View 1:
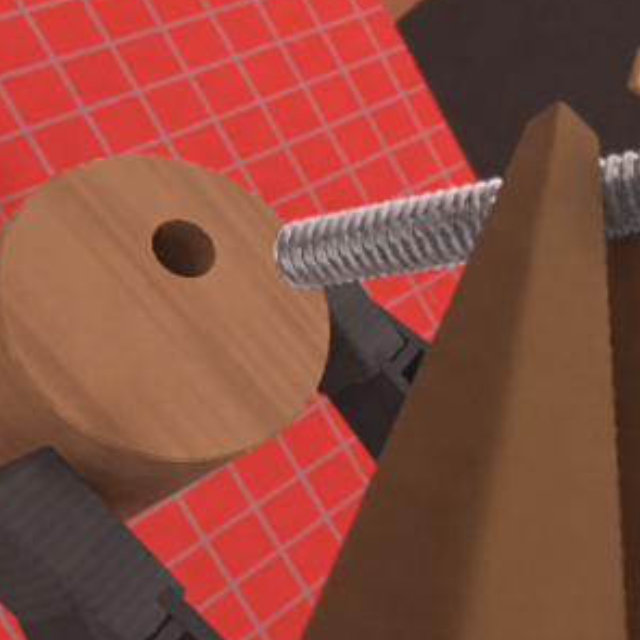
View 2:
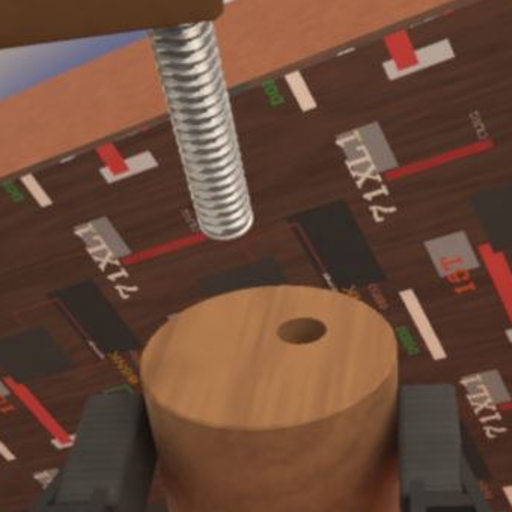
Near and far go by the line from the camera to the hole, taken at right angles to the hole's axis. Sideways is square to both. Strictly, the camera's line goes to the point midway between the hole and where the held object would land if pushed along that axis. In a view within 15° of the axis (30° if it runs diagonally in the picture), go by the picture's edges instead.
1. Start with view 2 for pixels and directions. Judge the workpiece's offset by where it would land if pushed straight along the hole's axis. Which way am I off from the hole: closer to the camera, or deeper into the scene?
Closer to the camera.
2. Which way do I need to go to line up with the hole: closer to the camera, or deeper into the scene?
Deeper into the scene.
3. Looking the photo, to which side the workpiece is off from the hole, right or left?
Left
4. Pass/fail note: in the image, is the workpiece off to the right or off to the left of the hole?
Off to the left
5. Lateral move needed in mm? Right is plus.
9.8 mm
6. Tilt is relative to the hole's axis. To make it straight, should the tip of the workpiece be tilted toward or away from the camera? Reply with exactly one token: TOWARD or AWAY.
TOWARD
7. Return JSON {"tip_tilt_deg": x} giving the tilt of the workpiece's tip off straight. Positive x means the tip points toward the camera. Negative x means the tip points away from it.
{"tip_tilt_deg": -18.7}
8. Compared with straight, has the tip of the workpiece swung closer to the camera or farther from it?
farther
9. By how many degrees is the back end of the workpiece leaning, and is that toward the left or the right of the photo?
3.4°, toward the left.
